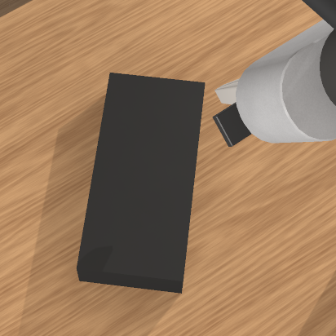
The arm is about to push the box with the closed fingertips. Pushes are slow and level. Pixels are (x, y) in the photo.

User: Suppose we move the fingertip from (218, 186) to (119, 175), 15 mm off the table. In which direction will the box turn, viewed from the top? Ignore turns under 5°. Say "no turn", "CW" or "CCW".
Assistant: no turn
